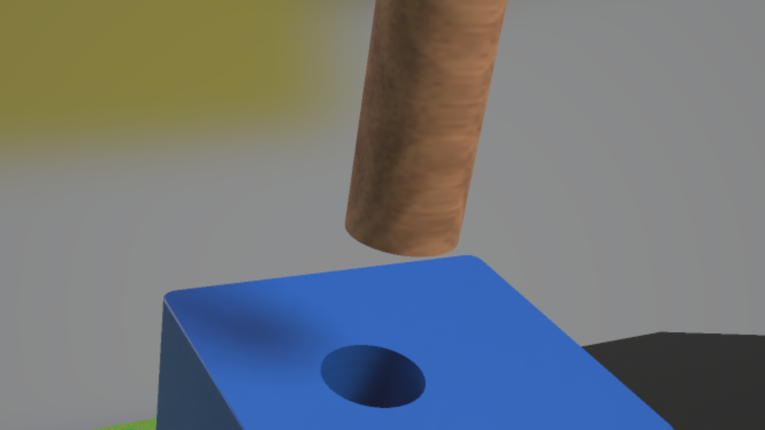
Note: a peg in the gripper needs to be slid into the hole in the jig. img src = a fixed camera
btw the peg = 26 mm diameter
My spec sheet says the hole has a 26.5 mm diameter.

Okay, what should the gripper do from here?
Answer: Swing the peg's rear end 3° towards the camera, pivoting on its tip. Then push it straight in.

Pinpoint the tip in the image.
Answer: (401, 231)

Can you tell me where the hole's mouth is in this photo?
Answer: (373, 375)

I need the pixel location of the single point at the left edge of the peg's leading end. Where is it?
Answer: (345, 221)

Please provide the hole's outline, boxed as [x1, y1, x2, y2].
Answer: [320, 345, 425, 407]

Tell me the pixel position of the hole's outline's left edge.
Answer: (320, 364)

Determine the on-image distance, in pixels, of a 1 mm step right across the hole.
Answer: 4.0

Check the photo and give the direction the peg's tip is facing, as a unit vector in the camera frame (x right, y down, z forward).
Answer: [-0.13, 0.87, 0.47]

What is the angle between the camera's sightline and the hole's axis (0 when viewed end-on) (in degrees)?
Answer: 55

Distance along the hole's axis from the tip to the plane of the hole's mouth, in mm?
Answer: 40 mm

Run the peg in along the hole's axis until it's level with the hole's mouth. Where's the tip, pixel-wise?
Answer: (373, 375)

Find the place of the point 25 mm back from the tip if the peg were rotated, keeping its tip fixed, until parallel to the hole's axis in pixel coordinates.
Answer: (422, 127)

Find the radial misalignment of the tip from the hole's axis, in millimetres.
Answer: 0
